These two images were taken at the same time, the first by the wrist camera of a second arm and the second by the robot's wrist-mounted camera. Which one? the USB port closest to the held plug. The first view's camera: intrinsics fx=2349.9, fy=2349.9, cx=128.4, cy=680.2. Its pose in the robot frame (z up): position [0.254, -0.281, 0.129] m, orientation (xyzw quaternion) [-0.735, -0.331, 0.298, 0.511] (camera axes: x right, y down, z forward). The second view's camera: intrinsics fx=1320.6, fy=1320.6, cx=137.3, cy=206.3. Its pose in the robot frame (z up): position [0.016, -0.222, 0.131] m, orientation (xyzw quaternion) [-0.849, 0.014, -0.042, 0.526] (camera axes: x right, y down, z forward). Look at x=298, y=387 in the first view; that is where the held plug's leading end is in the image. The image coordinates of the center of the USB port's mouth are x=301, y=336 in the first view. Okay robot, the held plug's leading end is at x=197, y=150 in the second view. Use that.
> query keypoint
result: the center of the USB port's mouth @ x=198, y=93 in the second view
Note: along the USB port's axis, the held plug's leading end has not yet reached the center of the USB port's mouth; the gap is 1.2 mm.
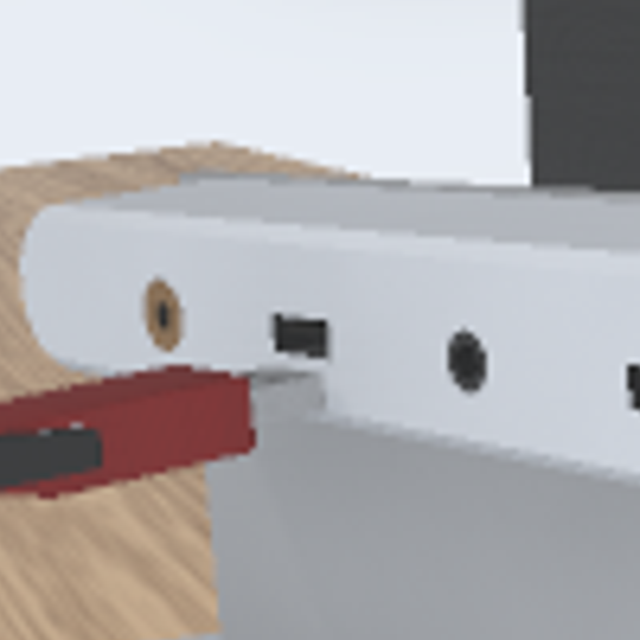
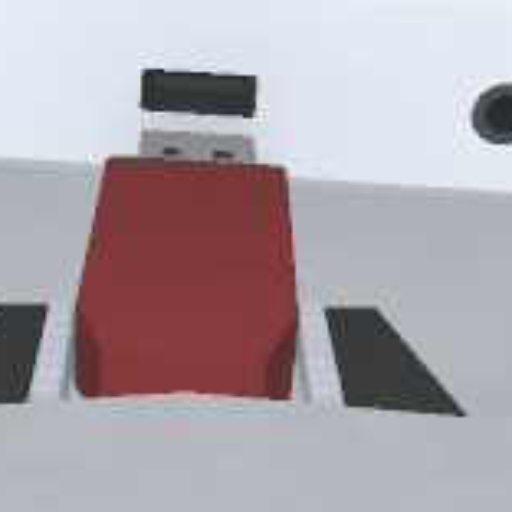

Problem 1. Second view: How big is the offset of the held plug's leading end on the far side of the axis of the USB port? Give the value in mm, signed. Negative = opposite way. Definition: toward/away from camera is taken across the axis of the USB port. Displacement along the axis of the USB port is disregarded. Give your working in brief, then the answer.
The second view: leading end at x=197, y=150, USB port at x=198, y=93
The first view: leading end at x=298, y=387, USB port at x=301, y=336
Let g be the gap along the axis, d the offset away from the second view's camera, and s the offset to the right in the second view
s ≈ -0.2 mm
In the second view it looks 6.1 mm out along the axis: 0.36 g + 0.93 d = 6.1
In the first view it looks 1.5 mm out along the axis: 0.83 g + 0.07 d - 0.55 s = 1.5
Solving: g = 1.2 mm, d = 6.1 mm
Answer: +6.1
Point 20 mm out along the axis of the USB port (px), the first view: x=164, y=365
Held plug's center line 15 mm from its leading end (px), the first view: x=195, y=410
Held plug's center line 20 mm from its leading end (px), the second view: x=191, y=238
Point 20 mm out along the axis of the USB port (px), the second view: x=198, y=172
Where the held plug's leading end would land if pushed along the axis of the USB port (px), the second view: x=197, y=146
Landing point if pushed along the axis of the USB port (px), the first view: x=306, y=386
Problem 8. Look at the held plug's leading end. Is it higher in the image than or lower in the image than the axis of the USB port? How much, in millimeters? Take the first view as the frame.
6.0 mm lower
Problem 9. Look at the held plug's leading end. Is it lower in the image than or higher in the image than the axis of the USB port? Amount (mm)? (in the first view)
6.0 mm lower
